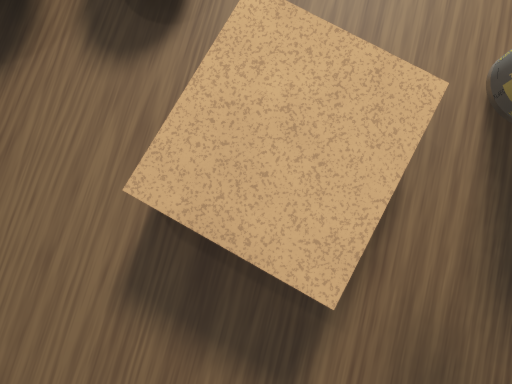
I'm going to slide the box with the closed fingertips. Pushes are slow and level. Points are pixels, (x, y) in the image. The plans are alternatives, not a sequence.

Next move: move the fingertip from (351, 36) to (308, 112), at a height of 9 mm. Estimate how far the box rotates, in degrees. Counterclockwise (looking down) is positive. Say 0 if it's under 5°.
0

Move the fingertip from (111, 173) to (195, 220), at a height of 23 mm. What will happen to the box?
It slides, and turns counterclockwise by about 25° (seen from above).

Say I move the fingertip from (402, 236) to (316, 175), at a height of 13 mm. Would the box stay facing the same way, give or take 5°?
Yes.
